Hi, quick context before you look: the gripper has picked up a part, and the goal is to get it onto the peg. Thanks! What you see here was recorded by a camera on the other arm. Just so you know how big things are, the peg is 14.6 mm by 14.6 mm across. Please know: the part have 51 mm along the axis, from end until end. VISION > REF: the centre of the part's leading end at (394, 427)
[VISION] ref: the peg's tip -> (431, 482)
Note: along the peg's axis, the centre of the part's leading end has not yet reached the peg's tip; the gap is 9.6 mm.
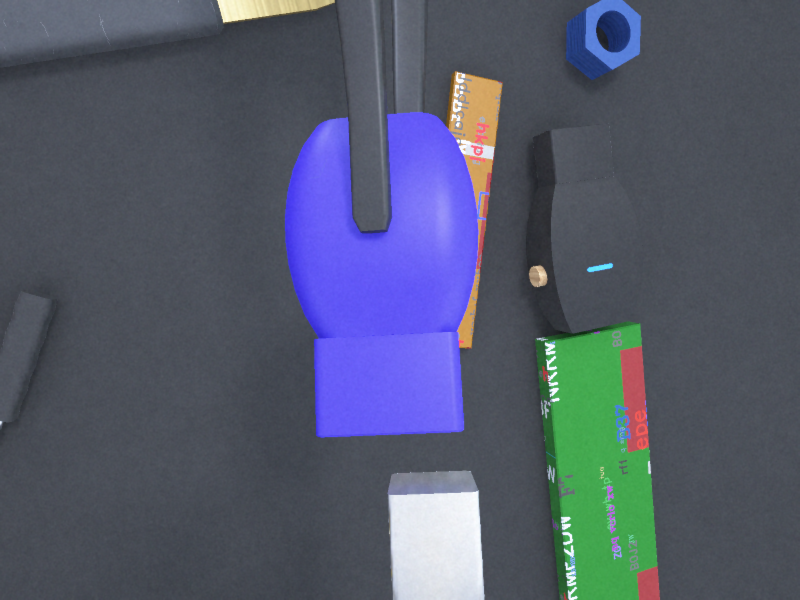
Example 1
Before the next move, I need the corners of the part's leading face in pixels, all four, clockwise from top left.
(313, 437), (341, 424), (459, 419), (464, 431)

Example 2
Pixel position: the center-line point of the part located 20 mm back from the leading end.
(389, 312)

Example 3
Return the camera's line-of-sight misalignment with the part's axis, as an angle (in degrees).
85.0 deg

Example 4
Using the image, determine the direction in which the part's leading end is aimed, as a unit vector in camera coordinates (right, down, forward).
[0.05, 0.99, -0.15]

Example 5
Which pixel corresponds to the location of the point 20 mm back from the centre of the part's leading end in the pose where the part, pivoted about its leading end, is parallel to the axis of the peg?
(389, 312)

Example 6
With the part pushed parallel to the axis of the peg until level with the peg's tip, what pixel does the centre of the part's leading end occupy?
(397, 484)

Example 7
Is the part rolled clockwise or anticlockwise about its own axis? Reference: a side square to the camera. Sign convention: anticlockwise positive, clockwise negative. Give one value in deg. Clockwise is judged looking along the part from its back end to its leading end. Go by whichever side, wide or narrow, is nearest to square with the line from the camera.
-4.8

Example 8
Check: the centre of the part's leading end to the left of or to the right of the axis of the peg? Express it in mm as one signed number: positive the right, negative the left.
-5.9

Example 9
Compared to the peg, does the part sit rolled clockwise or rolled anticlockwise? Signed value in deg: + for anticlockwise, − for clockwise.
-1.8

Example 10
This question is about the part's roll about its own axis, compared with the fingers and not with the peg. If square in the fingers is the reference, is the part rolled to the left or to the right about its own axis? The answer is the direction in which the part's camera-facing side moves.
right

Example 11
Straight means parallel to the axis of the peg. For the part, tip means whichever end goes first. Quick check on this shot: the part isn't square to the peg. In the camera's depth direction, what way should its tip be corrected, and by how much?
Away from the camera, 3.6°

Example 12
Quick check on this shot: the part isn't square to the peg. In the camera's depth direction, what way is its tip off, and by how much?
Toward the camera, 3.6°
